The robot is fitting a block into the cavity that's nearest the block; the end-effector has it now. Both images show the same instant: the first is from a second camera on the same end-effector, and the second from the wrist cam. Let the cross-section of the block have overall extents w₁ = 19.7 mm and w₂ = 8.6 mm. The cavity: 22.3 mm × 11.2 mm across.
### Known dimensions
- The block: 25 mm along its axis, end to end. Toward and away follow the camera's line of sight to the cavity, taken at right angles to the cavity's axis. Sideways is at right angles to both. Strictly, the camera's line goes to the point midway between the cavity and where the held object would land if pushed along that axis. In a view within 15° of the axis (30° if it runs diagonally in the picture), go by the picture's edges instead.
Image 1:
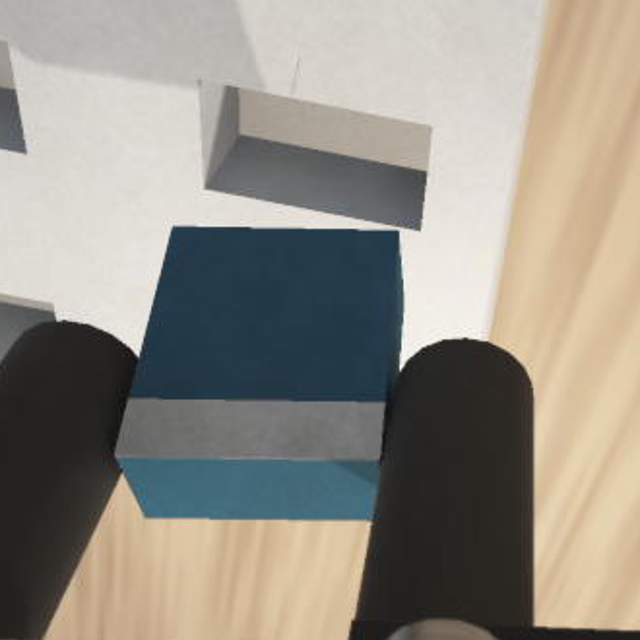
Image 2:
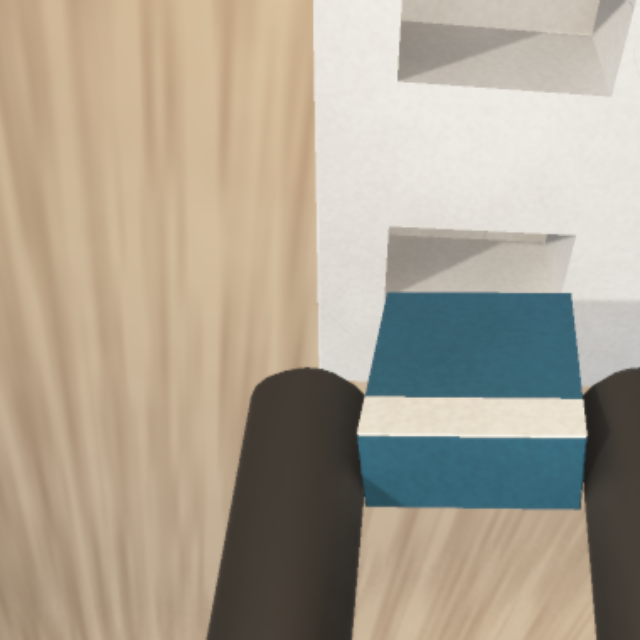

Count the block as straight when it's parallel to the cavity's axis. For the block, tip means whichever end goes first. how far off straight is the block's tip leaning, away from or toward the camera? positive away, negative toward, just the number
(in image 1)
-8°
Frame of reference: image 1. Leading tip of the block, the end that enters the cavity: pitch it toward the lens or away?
Away
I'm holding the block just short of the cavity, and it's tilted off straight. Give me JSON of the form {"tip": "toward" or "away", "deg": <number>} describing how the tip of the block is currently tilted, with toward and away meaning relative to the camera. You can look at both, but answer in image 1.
{"tip": "toward", "deg": 8}
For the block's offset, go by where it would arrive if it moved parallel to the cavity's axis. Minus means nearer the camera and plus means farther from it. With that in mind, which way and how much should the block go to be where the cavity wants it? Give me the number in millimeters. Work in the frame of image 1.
-3 mm
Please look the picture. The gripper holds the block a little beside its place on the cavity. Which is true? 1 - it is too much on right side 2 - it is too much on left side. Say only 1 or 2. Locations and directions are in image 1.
1
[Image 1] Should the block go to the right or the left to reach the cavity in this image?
The left
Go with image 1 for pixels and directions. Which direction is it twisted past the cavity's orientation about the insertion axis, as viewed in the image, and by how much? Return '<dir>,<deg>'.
counterclockwise,7
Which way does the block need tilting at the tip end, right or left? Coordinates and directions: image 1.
Right
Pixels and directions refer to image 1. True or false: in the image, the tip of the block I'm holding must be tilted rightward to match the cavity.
True
